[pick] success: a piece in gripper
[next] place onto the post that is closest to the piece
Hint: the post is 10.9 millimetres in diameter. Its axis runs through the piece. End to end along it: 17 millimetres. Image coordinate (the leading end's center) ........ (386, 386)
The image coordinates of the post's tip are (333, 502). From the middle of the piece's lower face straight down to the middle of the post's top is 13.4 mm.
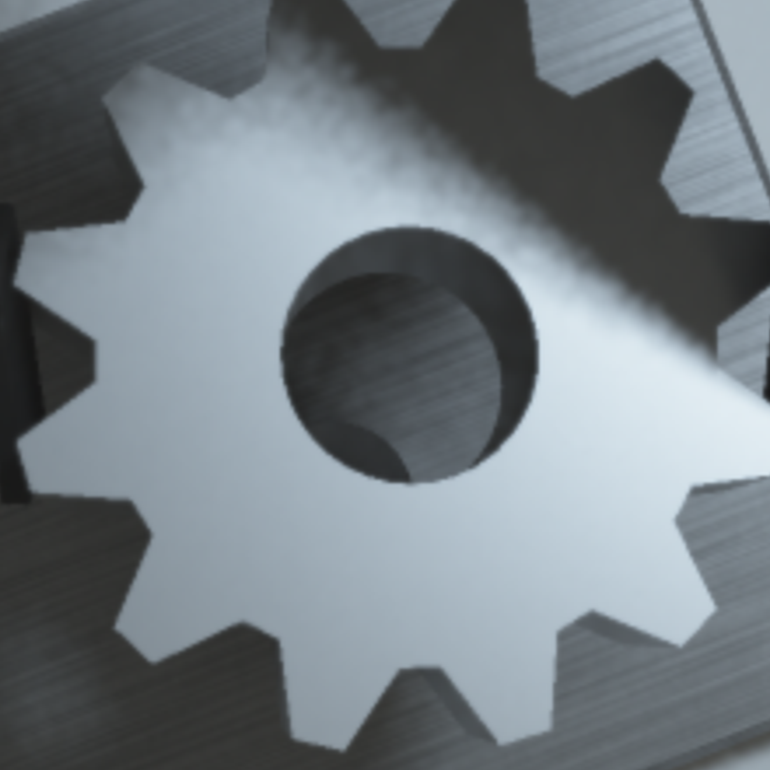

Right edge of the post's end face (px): (414, 502)
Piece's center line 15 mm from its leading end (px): (407, 358)
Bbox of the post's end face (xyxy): [253, 421, 414, 583]
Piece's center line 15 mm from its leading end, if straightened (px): (384, 370)
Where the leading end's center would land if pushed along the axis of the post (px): (388, 399)
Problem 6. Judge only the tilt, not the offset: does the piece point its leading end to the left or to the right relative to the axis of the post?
Left
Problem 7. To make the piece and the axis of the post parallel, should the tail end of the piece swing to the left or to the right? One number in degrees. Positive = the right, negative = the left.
-5
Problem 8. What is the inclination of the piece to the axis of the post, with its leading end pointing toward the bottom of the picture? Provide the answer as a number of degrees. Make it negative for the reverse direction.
+3
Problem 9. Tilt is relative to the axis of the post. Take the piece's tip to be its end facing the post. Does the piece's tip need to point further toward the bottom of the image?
No
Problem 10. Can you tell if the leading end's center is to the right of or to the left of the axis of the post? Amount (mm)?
Right, 3.7 mm
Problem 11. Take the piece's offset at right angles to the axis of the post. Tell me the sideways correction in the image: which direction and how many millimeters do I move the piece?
Left, 3.7 mm
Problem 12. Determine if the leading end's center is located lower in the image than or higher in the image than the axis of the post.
Higher
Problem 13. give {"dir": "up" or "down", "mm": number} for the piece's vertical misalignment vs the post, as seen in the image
{"dir": "up", "mm": 7.0}
